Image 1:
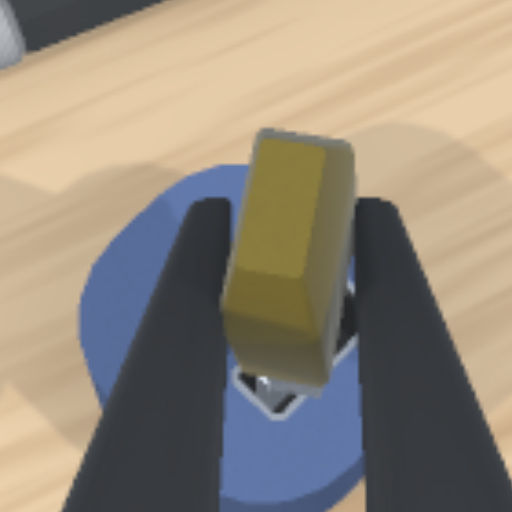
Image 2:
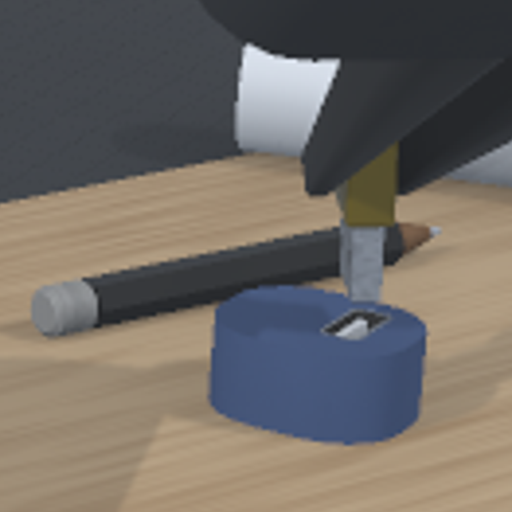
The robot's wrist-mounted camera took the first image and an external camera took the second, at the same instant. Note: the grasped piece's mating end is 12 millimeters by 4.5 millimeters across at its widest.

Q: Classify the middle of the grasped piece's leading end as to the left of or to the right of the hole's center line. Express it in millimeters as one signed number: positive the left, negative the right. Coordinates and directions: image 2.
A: 0
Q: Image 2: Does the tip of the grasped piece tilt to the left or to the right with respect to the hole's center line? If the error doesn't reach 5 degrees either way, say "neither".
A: neither
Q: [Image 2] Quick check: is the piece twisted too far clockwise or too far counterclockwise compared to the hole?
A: counterclockwise
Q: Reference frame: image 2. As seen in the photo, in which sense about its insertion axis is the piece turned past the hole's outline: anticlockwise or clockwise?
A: anticlockwise
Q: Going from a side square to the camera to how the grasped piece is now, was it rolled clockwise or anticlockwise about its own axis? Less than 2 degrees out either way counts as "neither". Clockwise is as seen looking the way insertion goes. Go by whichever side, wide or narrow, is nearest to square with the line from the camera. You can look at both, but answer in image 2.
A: Anticlockwise
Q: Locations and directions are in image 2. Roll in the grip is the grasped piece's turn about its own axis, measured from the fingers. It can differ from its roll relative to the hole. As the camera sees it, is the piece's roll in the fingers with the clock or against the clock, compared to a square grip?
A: with the clock
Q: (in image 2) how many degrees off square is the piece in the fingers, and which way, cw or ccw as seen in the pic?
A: 11° cw
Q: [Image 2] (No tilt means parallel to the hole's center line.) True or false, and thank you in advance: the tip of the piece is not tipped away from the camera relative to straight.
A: False
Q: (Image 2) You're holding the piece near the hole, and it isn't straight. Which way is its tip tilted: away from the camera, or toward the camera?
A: away
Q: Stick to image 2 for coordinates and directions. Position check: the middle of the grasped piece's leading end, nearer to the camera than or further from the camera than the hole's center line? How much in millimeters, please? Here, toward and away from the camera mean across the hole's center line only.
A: 0 mm
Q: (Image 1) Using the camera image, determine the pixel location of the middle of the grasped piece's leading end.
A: (308,324)
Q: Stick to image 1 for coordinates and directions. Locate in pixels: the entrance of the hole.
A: (306,344)
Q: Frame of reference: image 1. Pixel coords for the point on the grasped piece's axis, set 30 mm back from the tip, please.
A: (285,224)
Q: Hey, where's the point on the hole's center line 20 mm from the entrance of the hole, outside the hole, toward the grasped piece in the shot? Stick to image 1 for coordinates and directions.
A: (312,269)
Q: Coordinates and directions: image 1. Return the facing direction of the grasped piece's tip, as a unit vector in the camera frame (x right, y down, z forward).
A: [0.06, 0.42, 0.90]
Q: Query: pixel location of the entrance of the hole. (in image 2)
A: (356,324)
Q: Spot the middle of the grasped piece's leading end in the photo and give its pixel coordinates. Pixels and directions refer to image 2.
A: (359,285)
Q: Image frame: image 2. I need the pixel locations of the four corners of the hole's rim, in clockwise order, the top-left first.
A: (322,331), (357,309), (389,317), (355,339)
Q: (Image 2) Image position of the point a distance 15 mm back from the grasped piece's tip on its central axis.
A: (363,189)
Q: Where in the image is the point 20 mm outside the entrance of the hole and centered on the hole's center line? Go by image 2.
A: (368,192)
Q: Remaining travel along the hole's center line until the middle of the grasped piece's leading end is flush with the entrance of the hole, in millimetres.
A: 6 mm
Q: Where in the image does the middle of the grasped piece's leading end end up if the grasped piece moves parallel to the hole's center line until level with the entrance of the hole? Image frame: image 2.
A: (356,324)
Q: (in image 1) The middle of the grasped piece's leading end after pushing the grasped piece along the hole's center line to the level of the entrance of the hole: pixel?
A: (306,344)
